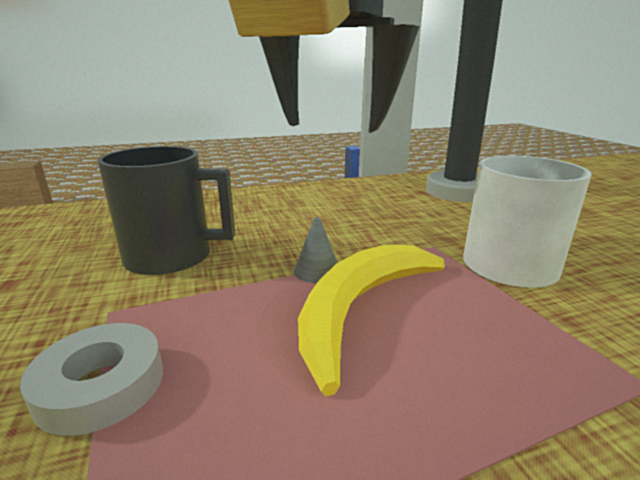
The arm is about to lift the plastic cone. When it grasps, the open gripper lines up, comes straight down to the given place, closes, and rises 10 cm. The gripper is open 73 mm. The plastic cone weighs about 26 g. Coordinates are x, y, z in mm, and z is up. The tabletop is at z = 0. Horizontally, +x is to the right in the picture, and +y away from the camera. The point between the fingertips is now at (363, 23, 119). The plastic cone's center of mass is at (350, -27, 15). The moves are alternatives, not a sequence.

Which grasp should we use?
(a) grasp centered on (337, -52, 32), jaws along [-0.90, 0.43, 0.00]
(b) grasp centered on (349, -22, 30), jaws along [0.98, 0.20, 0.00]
(b)

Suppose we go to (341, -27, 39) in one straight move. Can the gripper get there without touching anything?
Yes.

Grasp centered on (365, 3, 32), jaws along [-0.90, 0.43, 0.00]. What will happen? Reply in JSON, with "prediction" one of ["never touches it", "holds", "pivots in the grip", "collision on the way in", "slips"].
{"prediction": "never touches it"}

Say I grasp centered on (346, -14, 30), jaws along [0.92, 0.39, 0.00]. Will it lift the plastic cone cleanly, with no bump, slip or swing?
No

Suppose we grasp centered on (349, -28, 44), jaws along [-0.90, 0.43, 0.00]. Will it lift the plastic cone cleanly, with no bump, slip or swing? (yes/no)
yes

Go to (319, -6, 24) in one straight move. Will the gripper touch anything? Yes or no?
Yes
